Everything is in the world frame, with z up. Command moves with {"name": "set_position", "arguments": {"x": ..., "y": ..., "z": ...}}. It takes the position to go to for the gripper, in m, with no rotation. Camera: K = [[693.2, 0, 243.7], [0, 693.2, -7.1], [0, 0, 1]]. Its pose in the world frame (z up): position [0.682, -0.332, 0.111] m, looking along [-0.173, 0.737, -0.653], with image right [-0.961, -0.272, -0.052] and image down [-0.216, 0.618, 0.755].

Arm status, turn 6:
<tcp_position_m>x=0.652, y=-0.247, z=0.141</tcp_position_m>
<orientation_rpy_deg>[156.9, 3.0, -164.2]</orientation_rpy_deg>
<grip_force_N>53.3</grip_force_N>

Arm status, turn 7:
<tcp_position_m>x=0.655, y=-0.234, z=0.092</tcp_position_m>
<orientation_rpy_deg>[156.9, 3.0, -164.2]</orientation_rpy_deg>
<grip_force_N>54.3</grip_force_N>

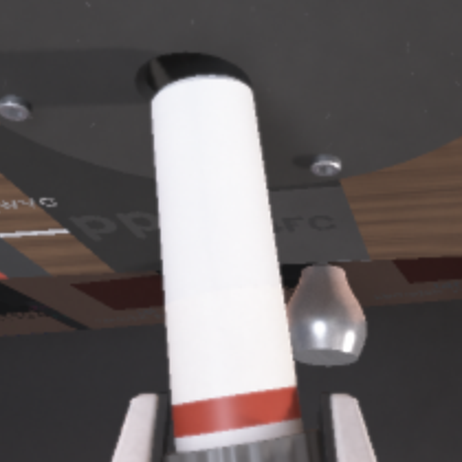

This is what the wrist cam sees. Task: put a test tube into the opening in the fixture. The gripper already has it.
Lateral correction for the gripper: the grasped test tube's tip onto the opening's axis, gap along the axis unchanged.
{"name": "set_position", "arguments": {"x": 0.656, "y": -0.231, "z": 0.092}}
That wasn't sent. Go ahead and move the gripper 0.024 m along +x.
{"name": "set_position", "arguments": {"x": 0.679, "y": -0.234, "z": 0.092}}
